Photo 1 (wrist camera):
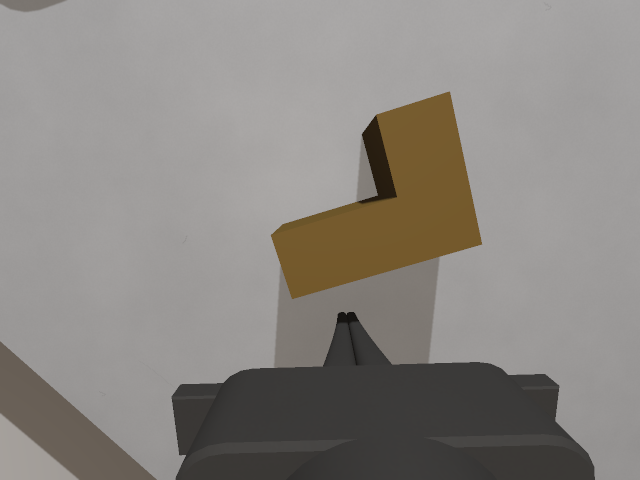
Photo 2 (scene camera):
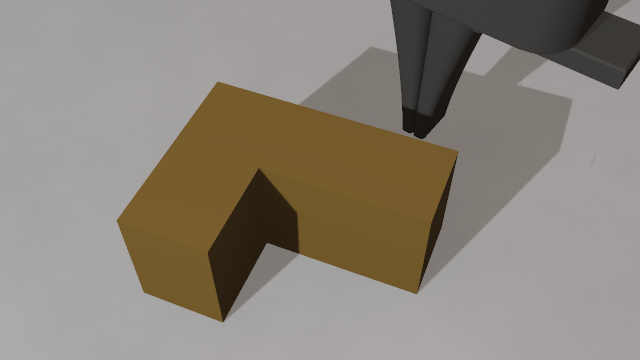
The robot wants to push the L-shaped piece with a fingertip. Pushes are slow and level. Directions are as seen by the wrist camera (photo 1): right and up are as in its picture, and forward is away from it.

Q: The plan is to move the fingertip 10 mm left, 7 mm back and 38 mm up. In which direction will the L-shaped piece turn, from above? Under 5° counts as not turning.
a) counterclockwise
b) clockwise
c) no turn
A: b

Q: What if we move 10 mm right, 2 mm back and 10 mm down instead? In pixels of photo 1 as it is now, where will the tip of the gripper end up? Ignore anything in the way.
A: (368, 349)
